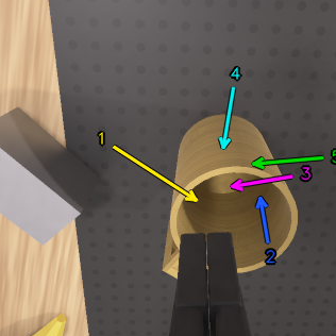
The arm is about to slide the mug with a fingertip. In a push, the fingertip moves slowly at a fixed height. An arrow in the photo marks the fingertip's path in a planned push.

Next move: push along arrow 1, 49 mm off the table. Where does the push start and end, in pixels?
From (114, 147) to (195, 199)

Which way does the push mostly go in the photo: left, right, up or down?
right

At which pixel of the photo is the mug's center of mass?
(220, 185)

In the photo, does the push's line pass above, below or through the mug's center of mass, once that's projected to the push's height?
Below it

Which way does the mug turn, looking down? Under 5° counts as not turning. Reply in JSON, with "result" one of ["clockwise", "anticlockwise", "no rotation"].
{"result": "anticlockwise"}
